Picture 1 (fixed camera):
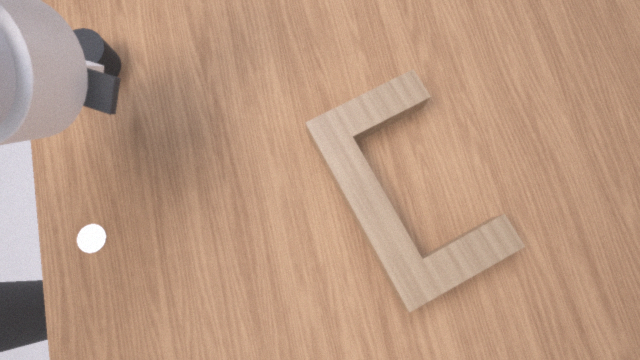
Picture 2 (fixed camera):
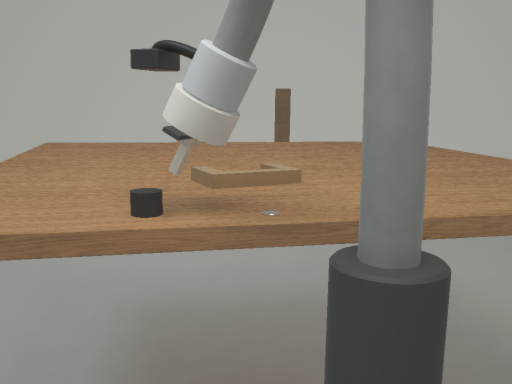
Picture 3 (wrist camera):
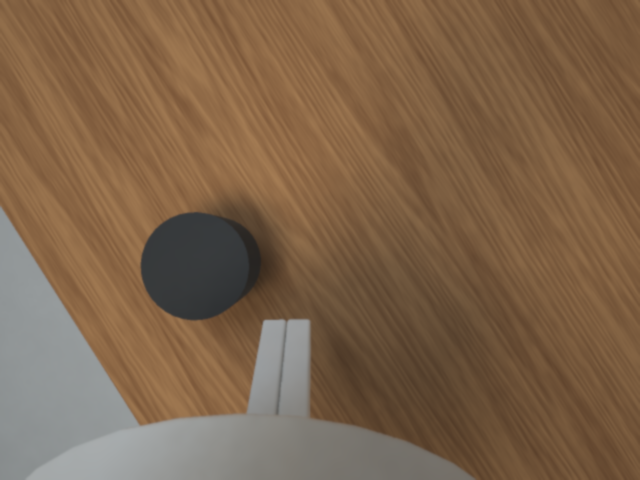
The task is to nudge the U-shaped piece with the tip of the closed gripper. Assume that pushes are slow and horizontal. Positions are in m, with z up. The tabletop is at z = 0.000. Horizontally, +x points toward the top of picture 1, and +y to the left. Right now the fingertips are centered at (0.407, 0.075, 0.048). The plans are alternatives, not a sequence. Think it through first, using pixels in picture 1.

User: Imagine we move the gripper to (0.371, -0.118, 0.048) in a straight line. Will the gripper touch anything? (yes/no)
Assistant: Path of the gripper's tip: (95, 71) to (352, 116)
Height above the table: 0.048 m to 0.048 m
Nothing is in the way.
Answer: no

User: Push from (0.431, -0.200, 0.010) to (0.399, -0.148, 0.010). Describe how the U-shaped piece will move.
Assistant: Center of mass: (394, 192)
Path: (442, 67) to (383, 102)
Looking along the push, its line passes 0.069 m right of the center of mass.
Pushing on the right turns it counterclockwise.
Answer: It slides, and turns counterclockwise by about 20° (seen from above).
